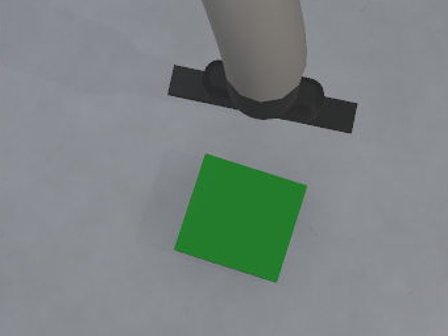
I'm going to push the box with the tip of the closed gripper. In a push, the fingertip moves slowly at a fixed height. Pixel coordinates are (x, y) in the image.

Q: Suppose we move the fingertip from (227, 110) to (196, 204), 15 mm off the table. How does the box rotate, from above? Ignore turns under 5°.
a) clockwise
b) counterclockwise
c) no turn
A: b
